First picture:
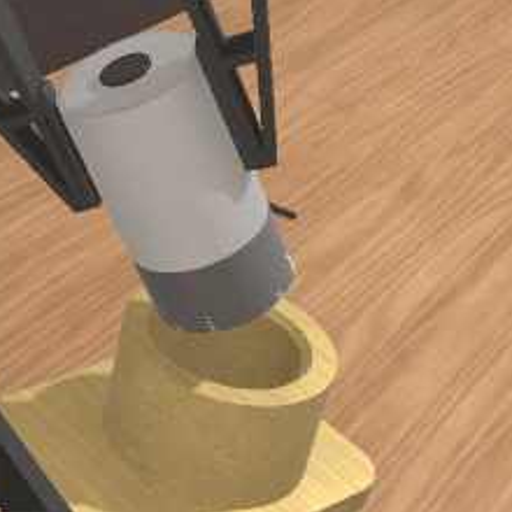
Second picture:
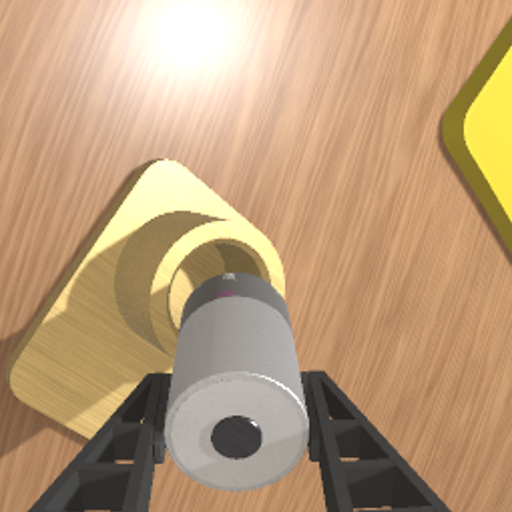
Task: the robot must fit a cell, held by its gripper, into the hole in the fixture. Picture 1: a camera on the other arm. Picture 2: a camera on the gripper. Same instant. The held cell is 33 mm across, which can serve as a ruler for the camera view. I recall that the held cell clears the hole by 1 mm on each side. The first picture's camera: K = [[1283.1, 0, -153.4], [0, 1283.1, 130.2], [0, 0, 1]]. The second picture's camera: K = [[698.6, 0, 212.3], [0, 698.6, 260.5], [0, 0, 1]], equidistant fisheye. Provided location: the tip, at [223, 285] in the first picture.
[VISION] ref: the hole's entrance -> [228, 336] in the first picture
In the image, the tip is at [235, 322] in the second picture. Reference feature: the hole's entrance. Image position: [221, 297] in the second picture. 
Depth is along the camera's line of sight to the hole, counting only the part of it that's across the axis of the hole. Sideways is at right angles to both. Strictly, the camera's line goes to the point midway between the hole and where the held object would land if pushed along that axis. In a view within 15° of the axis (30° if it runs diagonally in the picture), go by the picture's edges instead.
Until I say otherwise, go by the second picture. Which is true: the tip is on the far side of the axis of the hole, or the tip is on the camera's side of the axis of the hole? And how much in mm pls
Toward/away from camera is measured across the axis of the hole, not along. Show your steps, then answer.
The second picture: tip at [235, 322], hole at [221, 297]
The first picture: tip at [223, 285], hole at [228, 336]
Let g be the gap along the axis, d the offset away from the second picture's camera, and s the offset downward in the second picture
s ≈ 5.3 mm
In the second picture it looks 7.0 mm out along the axis: 0.53 g + 0.85 d - 0.02 s = 7.0
In the first picture it looks 11.1 mm out along the axis: 0.82 g - 0.26 d - 0.5 s = 11.1
Solving: g = 16.2 mm, d = -1.7 mm
Answer: 1.7 mm to the camera's side
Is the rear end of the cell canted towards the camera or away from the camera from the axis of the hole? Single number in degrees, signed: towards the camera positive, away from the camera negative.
23
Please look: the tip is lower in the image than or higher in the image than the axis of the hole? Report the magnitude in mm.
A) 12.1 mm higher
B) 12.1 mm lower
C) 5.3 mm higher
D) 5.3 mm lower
D
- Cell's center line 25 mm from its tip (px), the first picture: [185, 202]
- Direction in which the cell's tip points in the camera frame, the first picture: [0.46, 0.80, 0.39]
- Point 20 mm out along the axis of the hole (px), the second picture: [253, 311]
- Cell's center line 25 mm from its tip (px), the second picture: [235, 361]
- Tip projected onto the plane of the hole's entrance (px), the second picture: [210, 310]
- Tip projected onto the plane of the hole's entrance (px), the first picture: [209, 340]
